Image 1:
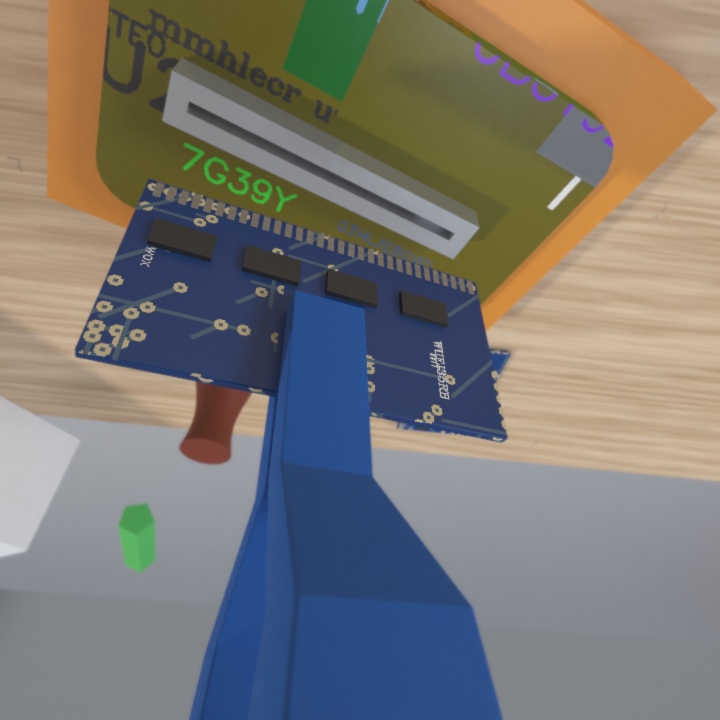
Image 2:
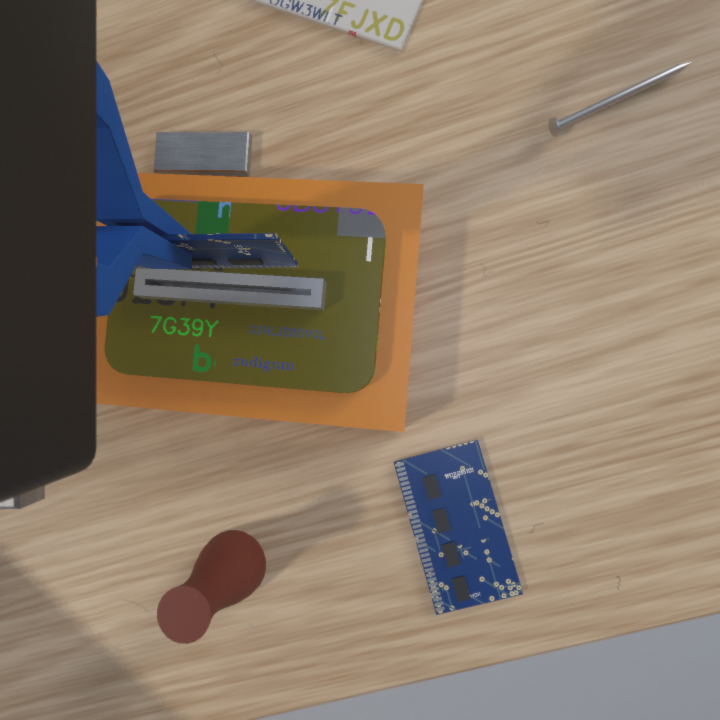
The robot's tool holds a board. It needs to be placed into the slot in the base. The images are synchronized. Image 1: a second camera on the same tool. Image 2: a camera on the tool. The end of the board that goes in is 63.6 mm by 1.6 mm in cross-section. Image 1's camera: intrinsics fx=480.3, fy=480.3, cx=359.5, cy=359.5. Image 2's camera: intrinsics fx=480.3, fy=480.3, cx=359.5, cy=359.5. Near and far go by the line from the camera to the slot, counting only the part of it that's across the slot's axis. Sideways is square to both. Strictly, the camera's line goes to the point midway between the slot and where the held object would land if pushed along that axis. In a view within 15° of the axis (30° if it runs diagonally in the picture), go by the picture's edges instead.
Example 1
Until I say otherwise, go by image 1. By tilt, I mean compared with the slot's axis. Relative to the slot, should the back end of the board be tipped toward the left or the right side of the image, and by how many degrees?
Toward the left side, 4 degrees

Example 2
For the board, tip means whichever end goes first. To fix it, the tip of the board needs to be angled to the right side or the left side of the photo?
It needs to be angled to the right side.

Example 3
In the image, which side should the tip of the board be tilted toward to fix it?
Right

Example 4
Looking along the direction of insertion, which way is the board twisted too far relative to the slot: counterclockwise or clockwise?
counterclockwise

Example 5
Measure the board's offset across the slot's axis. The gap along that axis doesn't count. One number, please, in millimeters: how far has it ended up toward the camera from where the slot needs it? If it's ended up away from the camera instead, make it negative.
+2 mm

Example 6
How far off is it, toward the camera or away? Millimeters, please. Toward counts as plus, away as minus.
+2 mm

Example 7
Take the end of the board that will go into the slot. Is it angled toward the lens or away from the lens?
Toward the lens

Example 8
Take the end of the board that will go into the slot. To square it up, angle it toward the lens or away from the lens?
Away from the lens

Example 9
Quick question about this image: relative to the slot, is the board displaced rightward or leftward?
It's displaced rightward.

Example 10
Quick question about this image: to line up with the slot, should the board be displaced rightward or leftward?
It should be displaced leftward.
